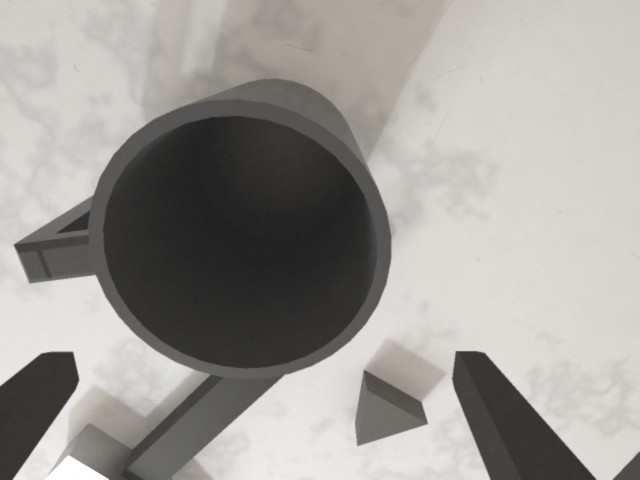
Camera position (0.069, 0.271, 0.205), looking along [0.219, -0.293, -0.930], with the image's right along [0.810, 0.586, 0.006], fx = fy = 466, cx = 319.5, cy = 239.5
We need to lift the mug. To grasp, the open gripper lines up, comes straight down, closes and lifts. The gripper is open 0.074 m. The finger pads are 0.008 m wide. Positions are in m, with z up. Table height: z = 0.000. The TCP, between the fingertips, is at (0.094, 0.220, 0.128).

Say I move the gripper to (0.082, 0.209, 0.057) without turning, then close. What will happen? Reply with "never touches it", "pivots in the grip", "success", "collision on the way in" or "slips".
collision on the way in

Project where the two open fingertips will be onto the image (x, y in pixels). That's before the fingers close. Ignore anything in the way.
(130, 240) and (348, 240)

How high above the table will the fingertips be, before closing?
0.057 m
